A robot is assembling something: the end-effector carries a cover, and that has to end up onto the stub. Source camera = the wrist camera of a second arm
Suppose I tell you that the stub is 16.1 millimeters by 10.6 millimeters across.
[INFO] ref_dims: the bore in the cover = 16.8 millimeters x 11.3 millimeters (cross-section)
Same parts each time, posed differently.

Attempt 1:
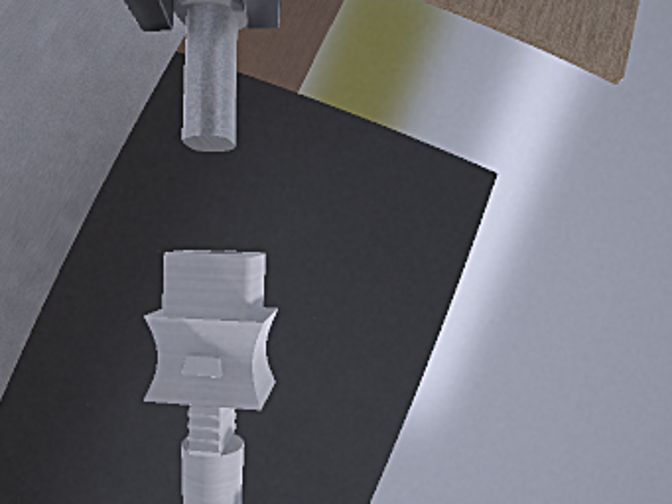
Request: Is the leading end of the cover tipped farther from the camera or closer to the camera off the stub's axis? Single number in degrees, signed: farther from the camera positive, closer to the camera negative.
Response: -6
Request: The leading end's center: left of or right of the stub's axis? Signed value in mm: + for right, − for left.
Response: 2.1
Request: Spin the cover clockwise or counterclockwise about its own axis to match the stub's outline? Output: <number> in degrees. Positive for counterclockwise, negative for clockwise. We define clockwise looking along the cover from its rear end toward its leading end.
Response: 3
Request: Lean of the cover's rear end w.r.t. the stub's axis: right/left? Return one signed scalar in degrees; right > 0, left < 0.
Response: -2
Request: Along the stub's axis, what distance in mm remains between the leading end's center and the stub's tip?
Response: 24.9 mm

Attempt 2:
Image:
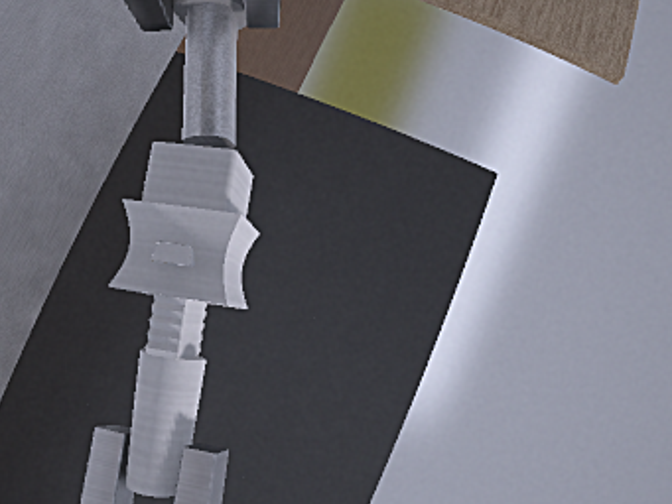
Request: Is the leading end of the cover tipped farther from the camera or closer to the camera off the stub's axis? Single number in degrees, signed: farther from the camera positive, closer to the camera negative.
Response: 0
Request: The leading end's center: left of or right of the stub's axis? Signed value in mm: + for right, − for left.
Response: -0.7
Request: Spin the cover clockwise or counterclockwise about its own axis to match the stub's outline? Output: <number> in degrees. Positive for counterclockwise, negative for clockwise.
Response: 2
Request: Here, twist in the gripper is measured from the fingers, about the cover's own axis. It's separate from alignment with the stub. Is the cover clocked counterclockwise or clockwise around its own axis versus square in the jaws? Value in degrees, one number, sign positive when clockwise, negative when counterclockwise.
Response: 3
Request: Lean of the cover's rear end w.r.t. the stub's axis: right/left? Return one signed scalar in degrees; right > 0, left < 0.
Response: -9
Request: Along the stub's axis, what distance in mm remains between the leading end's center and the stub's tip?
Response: 4.0 mm

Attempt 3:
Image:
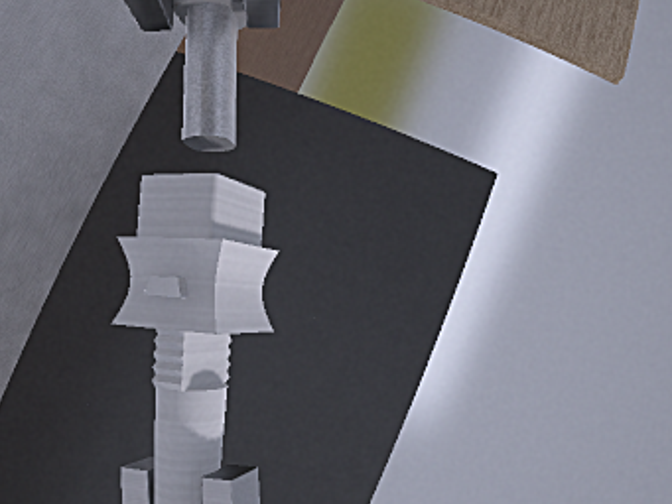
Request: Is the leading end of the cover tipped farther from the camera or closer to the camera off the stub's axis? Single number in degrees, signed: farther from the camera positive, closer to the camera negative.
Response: -1
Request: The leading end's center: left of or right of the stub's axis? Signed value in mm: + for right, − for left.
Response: -0.7
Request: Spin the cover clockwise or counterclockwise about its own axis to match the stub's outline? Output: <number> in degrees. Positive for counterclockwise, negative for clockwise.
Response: -15
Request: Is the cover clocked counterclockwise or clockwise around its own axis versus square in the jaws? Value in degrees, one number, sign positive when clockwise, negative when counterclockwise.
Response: 0
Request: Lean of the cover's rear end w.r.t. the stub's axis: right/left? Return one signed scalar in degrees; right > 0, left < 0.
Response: -4
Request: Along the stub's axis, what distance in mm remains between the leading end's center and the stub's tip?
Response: 10.0 mm

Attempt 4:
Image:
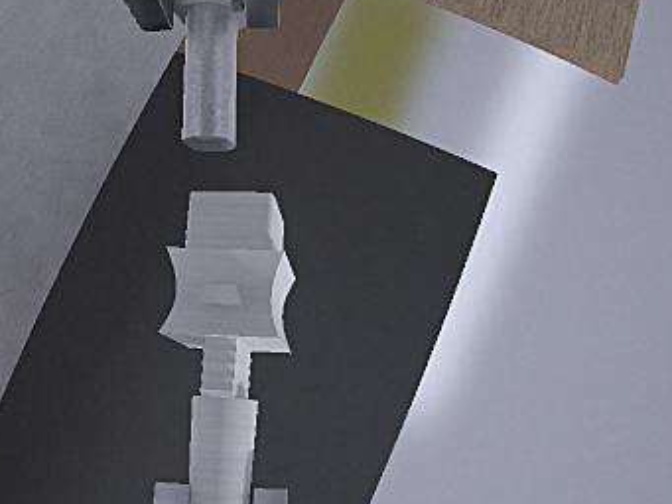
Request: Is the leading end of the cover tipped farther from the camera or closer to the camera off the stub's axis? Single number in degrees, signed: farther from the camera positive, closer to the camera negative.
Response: 10
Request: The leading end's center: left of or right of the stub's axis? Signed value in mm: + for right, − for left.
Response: 7.2
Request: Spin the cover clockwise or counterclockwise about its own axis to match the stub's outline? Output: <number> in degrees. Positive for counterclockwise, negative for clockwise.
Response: 2
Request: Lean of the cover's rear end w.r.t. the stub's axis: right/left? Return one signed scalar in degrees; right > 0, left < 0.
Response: -4
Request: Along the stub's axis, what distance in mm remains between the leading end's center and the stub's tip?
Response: 14.1 mm

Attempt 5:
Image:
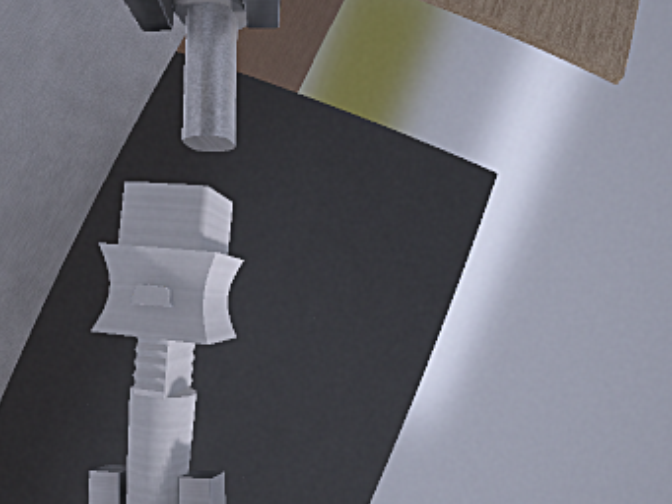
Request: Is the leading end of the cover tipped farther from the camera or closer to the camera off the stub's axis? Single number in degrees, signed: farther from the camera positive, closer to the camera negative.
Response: -2
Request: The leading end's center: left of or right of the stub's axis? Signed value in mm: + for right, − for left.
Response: -6.0
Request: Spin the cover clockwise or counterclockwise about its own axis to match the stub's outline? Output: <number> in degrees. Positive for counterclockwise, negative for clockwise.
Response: 0
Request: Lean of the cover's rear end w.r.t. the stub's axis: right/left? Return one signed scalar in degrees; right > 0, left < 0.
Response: -5
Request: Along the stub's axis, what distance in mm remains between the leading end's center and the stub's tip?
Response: 11.6 mm

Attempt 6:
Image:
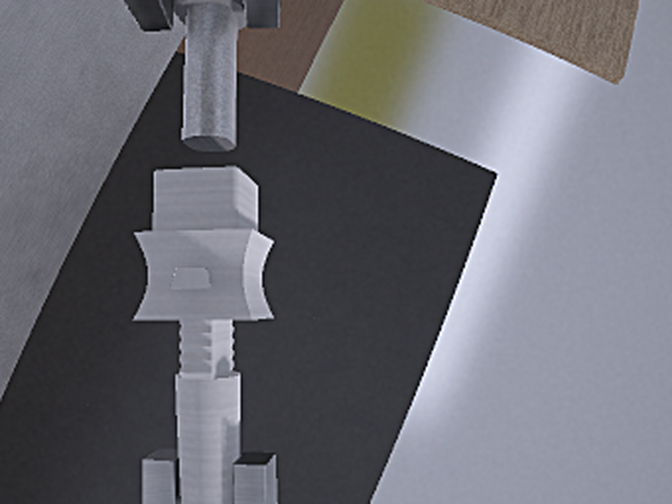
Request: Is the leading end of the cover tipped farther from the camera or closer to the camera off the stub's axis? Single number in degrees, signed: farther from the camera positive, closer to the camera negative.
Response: 0
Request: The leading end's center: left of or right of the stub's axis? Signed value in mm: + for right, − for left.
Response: 0.0
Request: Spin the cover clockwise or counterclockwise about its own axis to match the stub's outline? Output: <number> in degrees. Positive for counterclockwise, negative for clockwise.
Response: 0
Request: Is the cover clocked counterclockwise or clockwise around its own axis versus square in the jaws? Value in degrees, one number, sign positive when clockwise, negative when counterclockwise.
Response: 0
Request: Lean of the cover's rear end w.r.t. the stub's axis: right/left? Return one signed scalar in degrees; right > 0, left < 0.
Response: 0
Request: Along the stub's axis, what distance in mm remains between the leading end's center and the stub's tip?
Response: 8.0 mm
